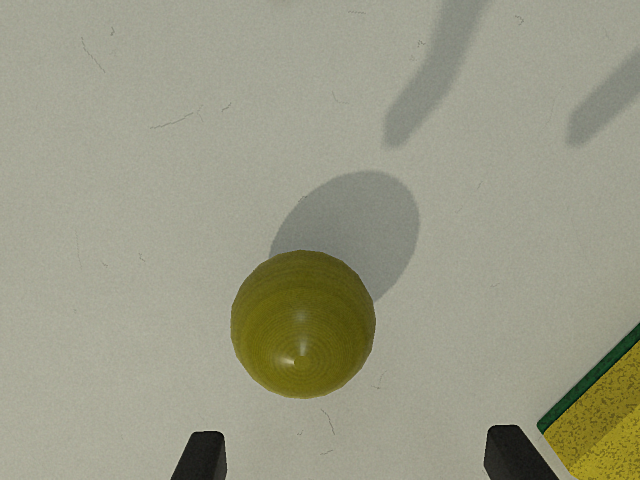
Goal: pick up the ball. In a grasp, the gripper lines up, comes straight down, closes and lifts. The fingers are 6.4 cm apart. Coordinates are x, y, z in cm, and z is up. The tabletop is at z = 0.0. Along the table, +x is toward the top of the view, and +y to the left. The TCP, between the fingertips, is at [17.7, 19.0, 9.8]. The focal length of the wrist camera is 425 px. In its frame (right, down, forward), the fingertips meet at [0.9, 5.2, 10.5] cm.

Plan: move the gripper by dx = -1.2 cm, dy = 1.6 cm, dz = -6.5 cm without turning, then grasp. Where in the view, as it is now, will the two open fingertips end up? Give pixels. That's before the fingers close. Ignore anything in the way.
[218, 354] and [379, 351]

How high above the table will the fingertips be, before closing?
3.3 cm

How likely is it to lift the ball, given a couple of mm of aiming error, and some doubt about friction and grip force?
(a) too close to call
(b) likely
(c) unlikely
b

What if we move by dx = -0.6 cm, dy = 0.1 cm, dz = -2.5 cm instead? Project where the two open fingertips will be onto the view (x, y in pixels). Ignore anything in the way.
[240, 407] and [448, 403]
